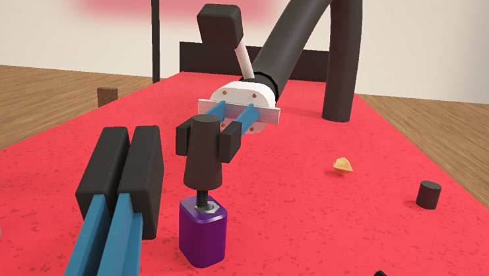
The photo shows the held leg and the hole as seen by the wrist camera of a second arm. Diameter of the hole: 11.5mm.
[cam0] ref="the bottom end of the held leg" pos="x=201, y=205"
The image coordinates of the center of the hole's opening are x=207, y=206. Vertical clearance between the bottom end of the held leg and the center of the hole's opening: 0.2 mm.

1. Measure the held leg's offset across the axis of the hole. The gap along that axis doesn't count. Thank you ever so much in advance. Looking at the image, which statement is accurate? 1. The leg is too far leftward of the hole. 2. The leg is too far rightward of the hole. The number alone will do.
1
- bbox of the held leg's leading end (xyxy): [196, 202, 207, 208]
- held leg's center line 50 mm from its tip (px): x=204, y=151
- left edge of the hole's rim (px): x=200, y=206
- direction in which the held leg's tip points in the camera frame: [-0.07, 0.95, 0.31]
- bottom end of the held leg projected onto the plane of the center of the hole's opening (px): x=201, y=205
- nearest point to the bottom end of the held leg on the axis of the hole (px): x=207, y=206
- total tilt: 1°
